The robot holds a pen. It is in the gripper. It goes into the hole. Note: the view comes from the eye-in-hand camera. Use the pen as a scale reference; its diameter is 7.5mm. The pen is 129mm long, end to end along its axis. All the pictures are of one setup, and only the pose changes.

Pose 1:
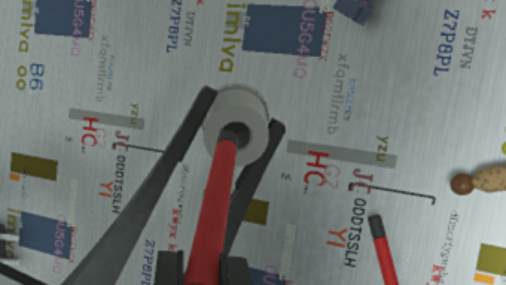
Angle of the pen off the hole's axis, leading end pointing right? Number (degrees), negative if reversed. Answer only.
3

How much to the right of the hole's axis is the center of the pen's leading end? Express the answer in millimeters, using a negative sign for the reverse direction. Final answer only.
-3
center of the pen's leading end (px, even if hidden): (227, 139)
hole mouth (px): (235, 136)
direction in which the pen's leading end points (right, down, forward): [0.22, -0.36, 0.91]

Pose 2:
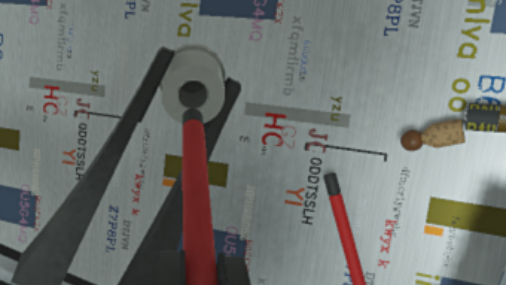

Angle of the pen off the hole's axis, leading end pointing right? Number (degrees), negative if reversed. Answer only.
0

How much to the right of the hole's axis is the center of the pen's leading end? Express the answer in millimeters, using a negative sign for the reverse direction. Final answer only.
-1
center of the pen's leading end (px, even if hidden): (192, 117)
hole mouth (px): (193, 95)
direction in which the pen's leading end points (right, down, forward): [0.10, -0.44, 0.89]

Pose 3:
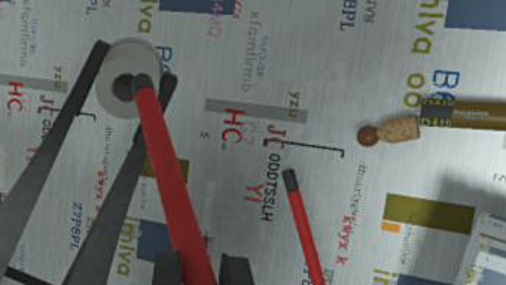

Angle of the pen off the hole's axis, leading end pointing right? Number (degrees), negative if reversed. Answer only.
-11

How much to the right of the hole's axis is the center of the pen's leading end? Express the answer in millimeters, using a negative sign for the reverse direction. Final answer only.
5
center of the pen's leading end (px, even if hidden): (141, 81)
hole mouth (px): (126, 88)
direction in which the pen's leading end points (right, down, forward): [-0.08, -0.55, 0.83]

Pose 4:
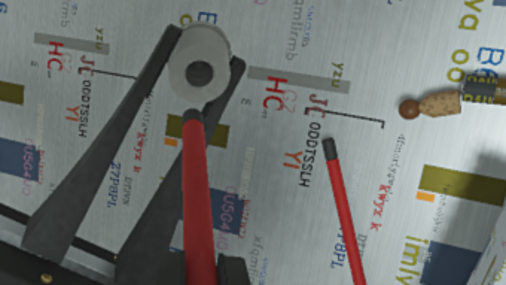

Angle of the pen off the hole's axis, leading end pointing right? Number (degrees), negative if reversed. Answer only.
-1

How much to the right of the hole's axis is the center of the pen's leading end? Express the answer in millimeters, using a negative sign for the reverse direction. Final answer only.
-3
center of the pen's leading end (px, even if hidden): (192, 117)
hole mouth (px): (199, 74)
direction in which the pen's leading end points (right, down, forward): [0.10, -0.44, 0.89]

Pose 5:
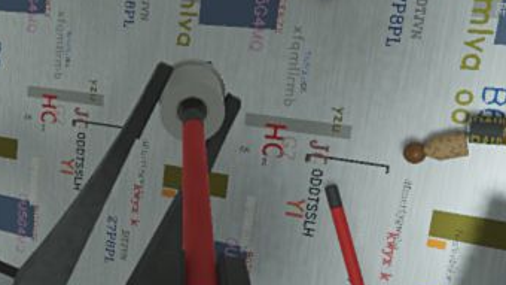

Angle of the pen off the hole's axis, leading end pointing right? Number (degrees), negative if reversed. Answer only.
0

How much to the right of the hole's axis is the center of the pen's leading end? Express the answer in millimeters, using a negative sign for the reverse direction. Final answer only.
0
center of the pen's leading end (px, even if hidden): (192, 117)
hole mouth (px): (192, 112)
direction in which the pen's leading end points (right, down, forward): [0.10, -0.44, 0.89]

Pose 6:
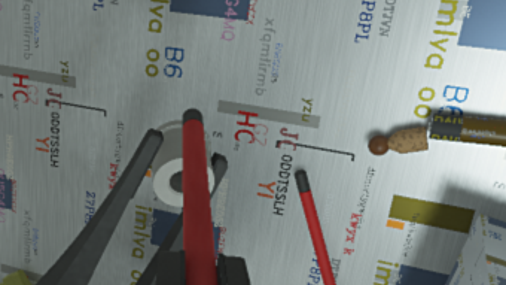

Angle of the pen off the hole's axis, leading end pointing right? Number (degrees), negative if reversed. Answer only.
3

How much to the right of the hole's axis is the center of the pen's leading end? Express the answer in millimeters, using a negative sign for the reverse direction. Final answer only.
7
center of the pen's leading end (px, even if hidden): (192, 117)
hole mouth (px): (183, 183)
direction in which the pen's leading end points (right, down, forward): [0.10, -0.44, 0.89]

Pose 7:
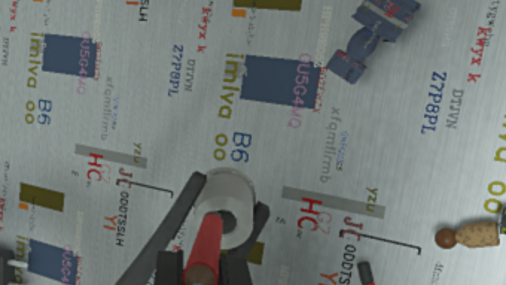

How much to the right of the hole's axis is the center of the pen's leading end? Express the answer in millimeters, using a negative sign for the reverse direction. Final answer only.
-4
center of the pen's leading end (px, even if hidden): (212, 220)
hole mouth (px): (222, 223)
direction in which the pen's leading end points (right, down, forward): [0.18, -0.07, 0.98]

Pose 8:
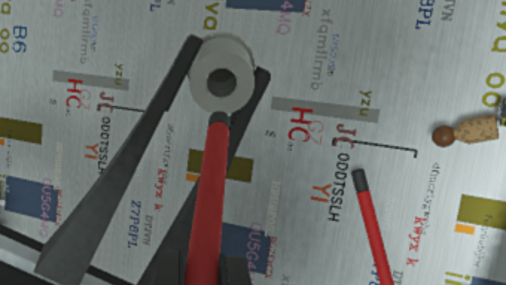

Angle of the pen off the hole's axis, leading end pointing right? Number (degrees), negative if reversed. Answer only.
3

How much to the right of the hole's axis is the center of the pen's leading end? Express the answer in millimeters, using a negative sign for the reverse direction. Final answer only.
-2
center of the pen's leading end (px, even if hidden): (219, 119)
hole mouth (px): (221, 83)
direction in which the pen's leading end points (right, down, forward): [0.19, -0.43, 0.88]
